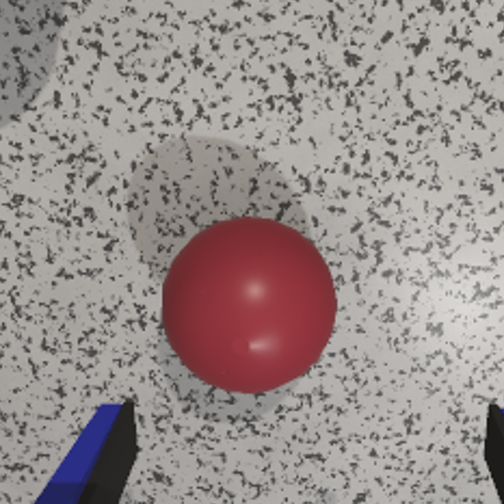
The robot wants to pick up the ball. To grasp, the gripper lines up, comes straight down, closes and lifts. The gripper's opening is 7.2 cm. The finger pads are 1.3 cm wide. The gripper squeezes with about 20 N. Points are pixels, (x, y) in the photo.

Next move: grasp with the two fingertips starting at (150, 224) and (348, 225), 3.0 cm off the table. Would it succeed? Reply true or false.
false
